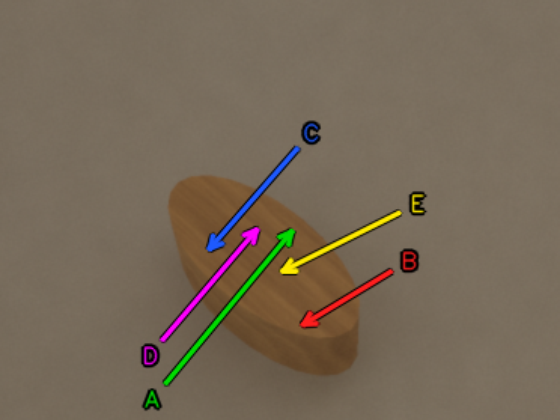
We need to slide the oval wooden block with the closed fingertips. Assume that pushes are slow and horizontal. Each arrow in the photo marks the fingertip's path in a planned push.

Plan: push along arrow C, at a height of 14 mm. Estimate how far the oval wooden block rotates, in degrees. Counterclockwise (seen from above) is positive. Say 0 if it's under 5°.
26
